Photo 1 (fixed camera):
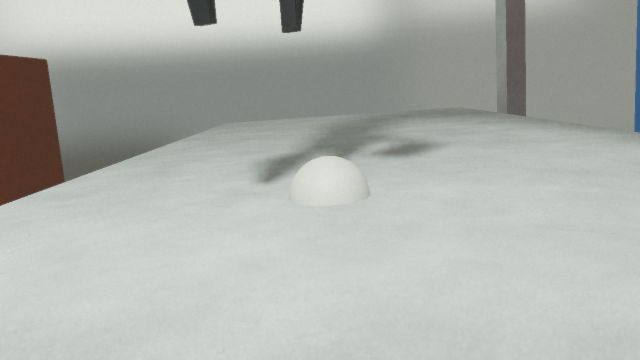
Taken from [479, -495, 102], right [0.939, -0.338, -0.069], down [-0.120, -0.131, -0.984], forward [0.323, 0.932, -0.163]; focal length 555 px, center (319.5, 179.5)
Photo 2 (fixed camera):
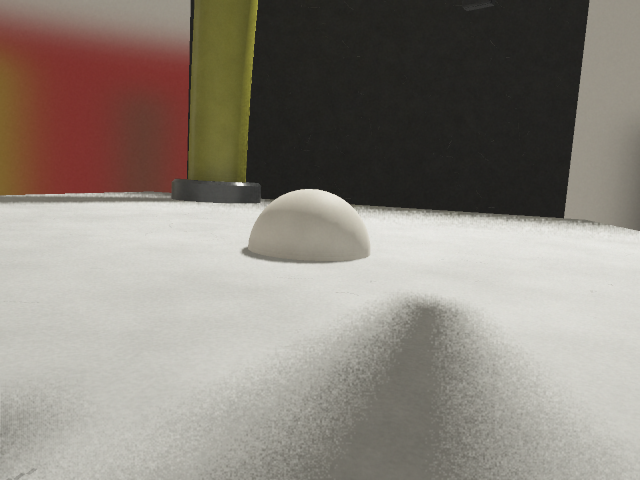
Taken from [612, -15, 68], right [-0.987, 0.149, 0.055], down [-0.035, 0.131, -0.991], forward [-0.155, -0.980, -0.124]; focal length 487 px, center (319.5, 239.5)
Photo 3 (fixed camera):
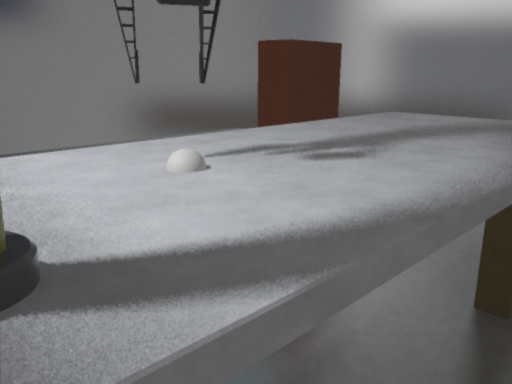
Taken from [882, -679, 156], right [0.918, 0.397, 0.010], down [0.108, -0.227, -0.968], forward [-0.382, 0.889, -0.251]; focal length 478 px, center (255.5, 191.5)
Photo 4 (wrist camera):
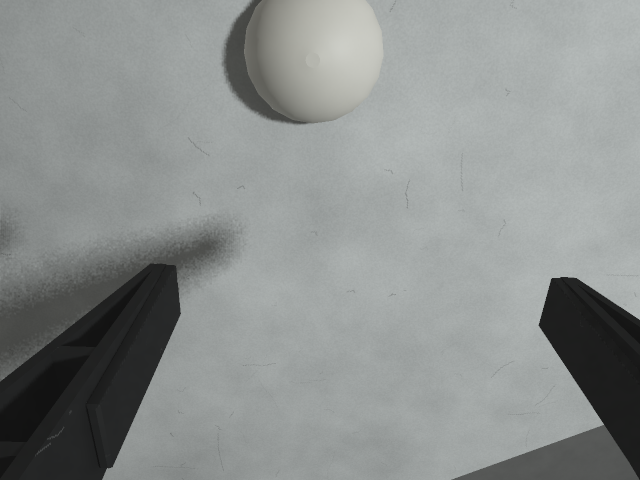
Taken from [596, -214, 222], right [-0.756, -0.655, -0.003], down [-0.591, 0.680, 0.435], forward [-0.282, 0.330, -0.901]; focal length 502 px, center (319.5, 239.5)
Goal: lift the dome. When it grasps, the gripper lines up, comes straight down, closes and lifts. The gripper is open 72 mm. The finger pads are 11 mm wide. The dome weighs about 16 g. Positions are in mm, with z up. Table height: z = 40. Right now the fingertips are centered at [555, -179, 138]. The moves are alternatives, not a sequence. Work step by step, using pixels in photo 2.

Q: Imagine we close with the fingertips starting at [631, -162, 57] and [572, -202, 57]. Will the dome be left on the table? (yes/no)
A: Open fingertips: [176, 207] and [348, 208]
Their height above the table: 17 mm
Way in: a finger hits the dome at [340, 203].
Answer: yes

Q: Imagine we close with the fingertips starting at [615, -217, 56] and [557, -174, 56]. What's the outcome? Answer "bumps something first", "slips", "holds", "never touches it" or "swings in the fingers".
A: Open fingertips: [237, 202] and [406, 216]
Their height above the table: 16 mm
Way in: clear.
The fingers overlap it by 7 mm from their tips.
They meet a corner or a slope.
That's too steep for friction to hold.
Answer: slips
